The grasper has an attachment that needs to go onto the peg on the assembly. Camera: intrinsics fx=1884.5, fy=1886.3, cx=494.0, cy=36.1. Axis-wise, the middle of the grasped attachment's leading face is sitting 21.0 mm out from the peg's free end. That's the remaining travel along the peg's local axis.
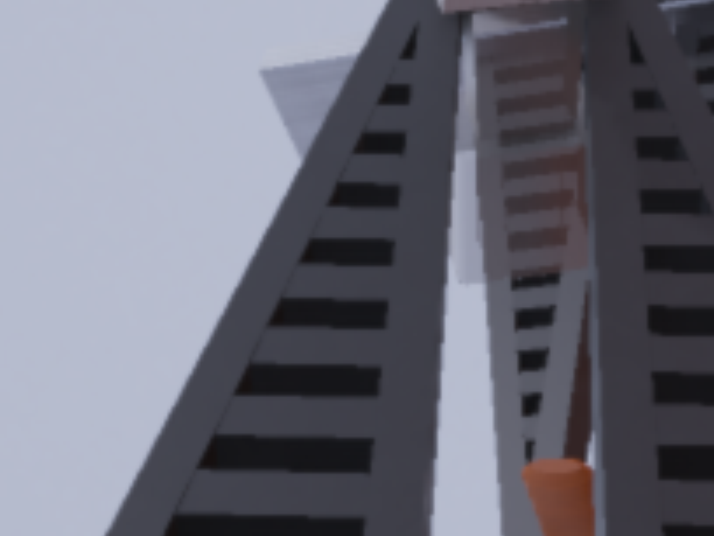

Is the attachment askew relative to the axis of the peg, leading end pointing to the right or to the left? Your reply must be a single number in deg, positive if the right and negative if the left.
-15

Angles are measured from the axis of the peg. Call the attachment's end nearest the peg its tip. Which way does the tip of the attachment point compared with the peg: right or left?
Left

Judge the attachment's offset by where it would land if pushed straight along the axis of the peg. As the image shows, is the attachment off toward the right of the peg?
Yes

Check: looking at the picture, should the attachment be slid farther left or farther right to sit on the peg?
Farther left

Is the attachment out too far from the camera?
Yes

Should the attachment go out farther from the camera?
No

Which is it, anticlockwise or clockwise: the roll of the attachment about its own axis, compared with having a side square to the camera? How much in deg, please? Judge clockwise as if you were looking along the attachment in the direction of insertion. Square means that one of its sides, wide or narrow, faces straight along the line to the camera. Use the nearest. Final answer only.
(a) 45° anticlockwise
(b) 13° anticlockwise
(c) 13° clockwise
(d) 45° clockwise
b

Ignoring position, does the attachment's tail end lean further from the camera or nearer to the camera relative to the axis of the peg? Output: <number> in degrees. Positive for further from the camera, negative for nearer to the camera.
-9

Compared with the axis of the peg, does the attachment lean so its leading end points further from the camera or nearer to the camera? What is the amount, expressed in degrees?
Further, 9°

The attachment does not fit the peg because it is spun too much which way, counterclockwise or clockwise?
counterclockwise
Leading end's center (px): (518, 244)
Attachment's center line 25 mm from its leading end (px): (522, 20)
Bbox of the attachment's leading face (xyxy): [439, 202, 599, 288]
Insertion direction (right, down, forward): [0.27, 0.83, 0.48]
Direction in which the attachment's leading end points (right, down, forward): [-0.01, 0.82, 0.57]
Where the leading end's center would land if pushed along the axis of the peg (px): (575, 412)
